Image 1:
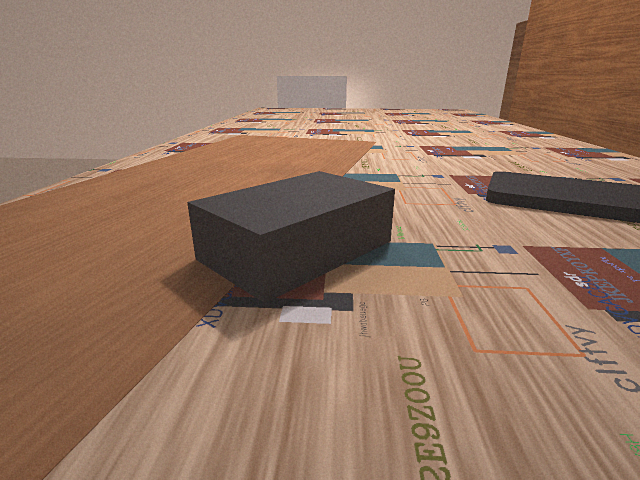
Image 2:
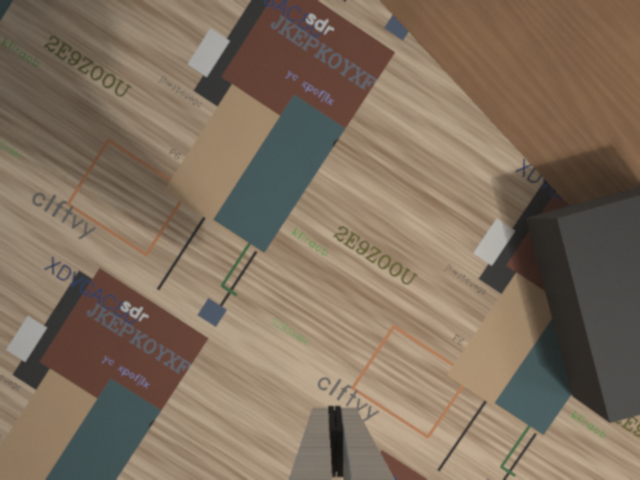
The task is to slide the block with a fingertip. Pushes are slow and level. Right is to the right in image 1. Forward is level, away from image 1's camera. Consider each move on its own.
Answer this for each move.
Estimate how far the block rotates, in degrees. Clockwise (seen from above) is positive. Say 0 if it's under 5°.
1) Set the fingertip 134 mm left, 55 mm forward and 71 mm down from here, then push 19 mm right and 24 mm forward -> 0
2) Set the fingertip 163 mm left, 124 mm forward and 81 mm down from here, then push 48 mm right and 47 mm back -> -35
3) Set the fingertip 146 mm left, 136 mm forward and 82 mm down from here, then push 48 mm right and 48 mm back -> -36
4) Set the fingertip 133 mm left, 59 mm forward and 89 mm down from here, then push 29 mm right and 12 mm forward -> -11
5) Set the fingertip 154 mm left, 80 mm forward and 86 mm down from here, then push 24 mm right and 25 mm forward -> 16
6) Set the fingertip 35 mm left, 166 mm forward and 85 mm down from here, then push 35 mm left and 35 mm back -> 0
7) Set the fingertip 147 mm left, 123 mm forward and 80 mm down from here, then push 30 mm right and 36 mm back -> -30
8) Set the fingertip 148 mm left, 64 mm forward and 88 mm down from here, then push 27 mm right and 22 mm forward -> 0
